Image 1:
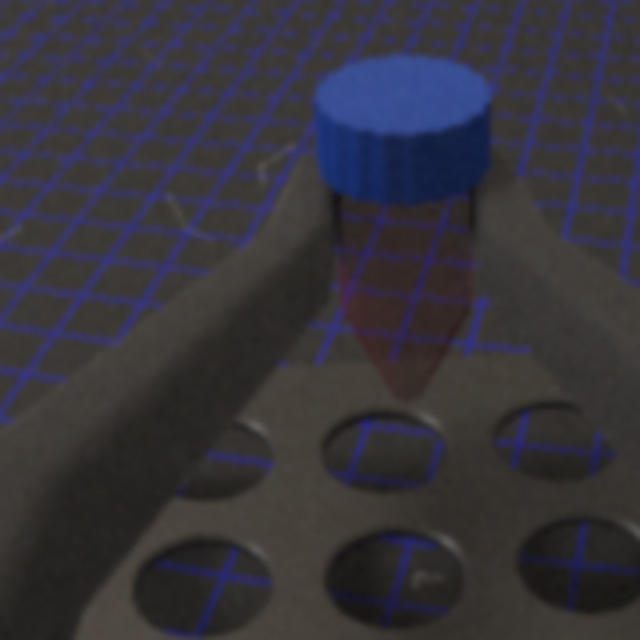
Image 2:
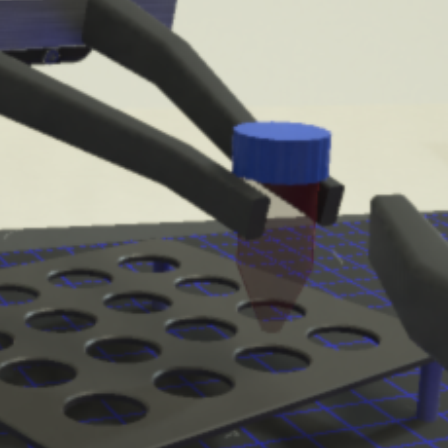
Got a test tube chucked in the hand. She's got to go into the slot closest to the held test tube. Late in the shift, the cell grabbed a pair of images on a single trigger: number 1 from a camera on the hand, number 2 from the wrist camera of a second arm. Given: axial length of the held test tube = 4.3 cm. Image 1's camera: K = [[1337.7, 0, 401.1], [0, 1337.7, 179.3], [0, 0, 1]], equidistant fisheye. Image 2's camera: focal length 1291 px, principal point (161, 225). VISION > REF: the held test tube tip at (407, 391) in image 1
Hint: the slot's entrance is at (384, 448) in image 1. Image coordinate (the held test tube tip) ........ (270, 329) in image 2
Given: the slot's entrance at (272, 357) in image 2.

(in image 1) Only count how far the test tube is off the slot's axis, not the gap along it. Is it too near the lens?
No
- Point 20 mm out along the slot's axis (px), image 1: (380, 328)
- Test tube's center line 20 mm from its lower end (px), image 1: (405, 264)
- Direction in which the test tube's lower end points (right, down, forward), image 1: [0.01, 0.86, 0.50]
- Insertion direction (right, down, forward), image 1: [0.02, 0.86, 0.50]
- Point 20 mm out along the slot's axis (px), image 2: (277, 270)
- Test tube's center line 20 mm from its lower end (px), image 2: (275, 240)
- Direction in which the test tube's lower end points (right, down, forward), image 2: [-0.03, 0.96, 0.27]
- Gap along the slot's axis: 7.8 mm
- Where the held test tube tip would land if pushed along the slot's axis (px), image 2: (268, 364)
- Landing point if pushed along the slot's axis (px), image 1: (408, 436)
